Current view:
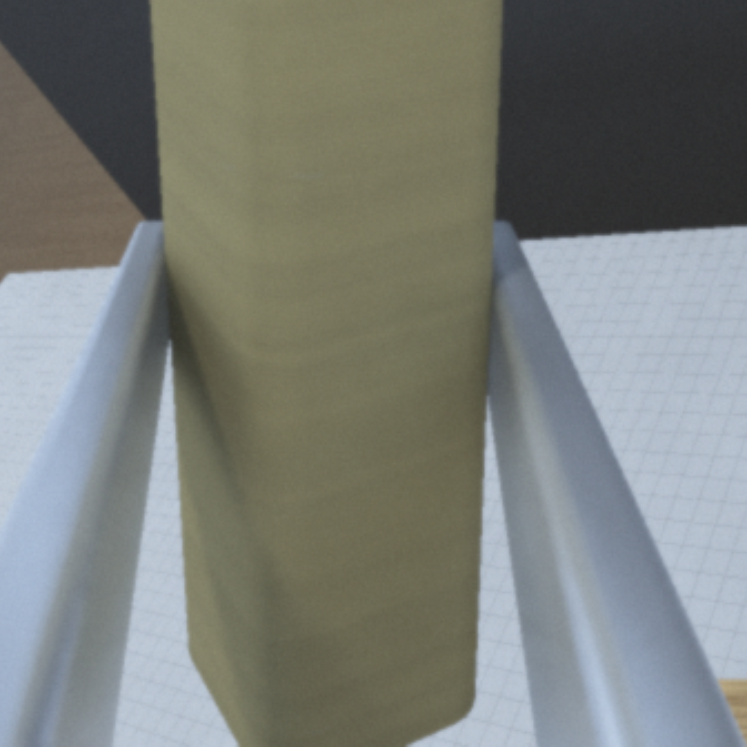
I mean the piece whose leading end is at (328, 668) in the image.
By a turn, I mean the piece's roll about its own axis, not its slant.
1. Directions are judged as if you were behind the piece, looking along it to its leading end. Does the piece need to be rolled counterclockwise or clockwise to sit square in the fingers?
clockwise
